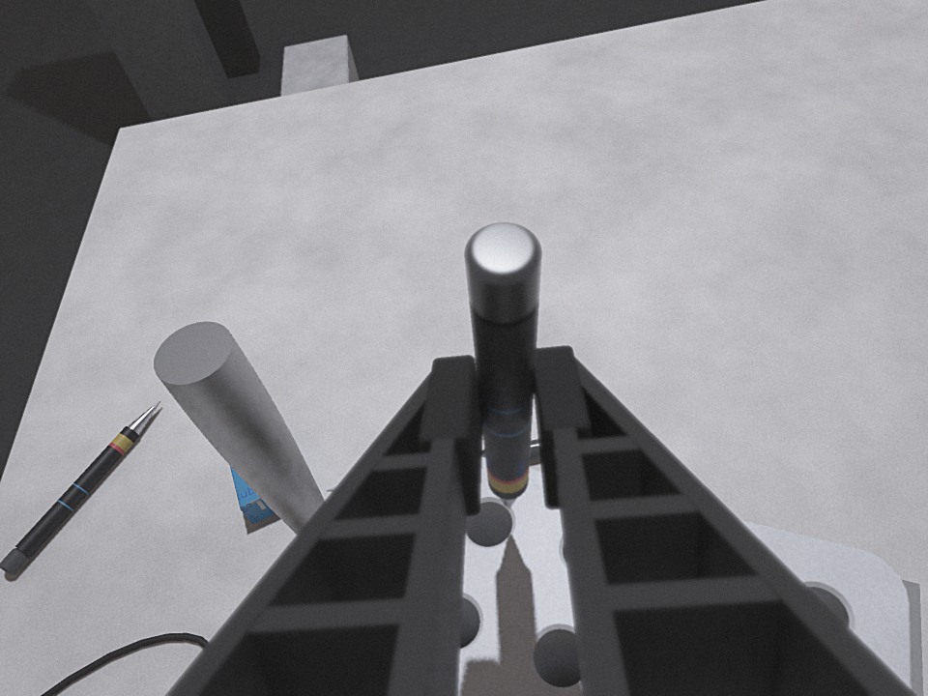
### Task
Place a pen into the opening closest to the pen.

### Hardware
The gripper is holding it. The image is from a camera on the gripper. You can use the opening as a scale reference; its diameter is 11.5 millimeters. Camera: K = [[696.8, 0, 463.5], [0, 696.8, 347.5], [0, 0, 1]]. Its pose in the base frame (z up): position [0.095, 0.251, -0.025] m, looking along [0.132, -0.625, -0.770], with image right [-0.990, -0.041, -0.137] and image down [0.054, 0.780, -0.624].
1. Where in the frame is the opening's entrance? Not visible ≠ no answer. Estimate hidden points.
[488, 522]
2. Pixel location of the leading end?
[508, 507]
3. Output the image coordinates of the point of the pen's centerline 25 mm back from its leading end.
[507, 470]
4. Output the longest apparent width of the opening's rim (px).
49
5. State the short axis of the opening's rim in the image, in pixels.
45
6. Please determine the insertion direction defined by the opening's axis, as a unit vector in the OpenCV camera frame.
[0.14, 0.62, 0.77]
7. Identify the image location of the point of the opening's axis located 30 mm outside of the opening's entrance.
[471, 458]
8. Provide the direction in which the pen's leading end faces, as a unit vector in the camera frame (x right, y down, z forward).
[0.06, 0.48, 0.87]
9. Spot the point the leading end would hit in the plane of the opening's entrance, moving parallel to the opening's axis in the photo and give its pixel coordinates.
[511, 522]
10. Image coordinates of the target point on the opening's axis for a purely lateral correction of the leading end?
[484, 507]
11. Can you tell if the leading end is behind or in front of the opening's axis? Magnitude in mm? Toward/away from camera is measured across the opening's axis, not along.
1 mm in front
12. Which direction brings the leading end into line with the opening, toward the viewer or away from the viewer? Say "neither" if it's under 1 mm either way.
away
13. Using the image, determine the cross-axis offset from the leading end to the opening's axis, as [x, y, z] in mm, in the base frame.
[5.6, -0.2, 0.0]
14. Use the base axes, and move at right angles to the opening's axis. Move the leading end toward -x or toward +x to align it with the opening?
+x
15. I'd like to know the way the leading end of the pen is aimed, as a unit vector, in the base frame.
[0.08, -0.17, -0.98]
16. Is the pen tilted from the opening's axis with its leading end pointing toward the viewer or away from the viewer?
away
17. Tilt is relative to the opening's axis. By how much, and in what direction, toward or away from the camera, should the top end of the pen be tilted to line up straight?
11° away from the camera
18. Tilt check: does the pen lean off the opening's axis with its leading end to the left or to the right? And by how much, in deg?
2° left
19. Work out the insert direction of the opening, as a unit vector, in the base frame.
[0.00, 0.00, -1.00]
